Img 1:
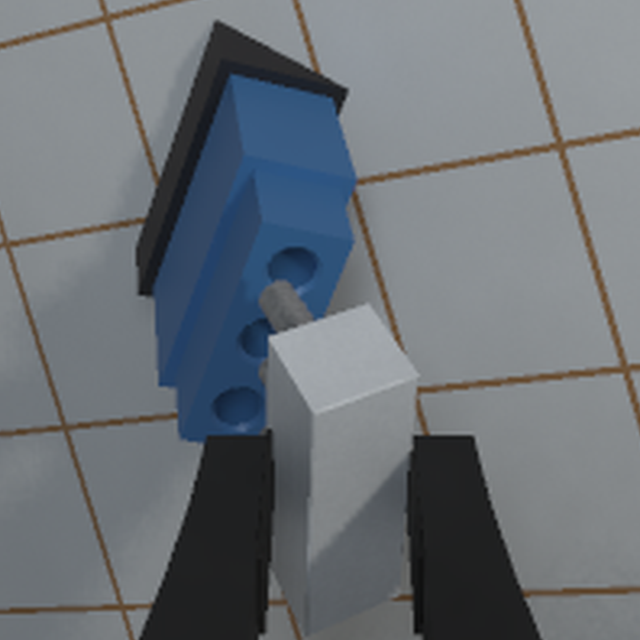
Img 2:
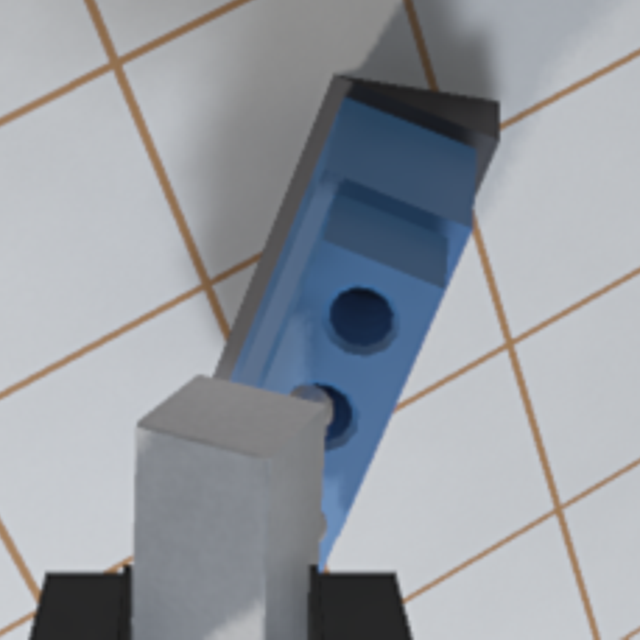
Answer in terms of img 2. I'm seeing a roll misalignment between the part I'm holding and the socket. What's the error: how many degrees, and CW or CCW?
19° CCW

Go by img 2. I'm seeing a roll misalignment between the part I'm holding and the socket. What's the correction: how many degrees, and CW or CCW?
19° CW

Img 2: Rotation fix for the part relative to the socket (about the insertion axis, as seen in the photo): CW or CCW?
CW

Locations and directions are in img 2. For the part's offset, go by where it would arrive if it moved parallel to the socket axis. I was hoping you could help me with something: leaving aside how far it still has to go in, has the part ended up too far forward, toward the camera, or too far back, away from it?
back

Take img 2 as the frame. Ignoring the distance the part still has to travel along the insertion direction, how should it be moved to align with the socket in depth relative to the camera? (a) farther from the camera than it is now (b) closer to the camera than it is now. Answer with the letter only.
b

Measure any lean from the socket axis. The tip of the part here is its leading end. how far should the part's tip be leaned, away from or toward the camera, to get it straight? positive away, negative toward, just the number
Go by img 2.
-2°

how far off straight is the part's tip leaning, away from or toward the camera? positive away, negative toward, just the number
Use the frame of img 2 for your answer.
+2°

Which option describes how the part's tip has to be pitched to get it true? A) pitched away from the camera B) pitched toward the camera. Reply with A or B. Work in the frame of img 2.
B

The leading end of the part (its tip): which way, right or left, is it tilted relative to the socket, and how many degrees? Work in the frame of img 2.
Right, 18°

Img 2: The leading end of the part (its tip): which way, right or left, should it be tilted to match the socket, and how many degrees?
Left, 18°
